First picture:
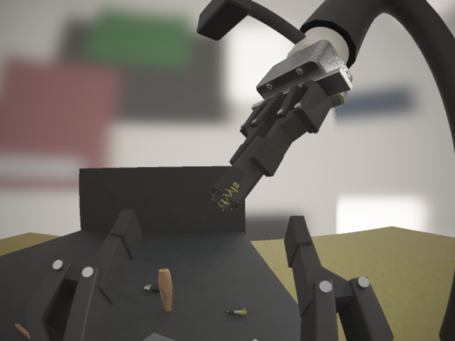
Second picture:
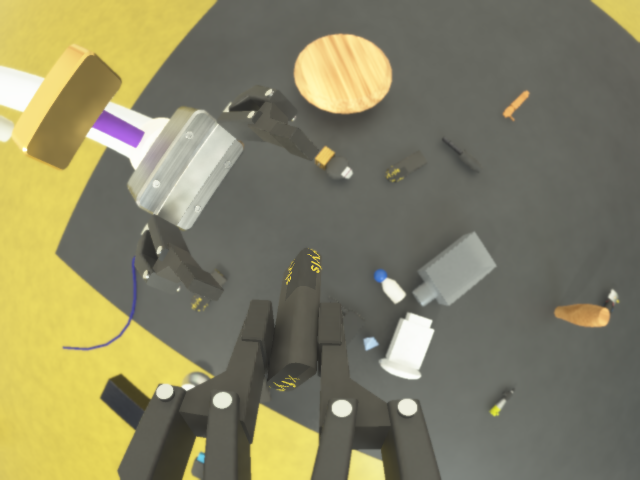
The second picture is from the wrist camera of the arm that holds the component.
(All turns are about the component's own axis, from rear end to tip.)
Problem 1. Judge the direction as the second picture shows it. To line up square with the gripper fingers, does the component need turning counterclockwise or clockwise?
counterclockwise
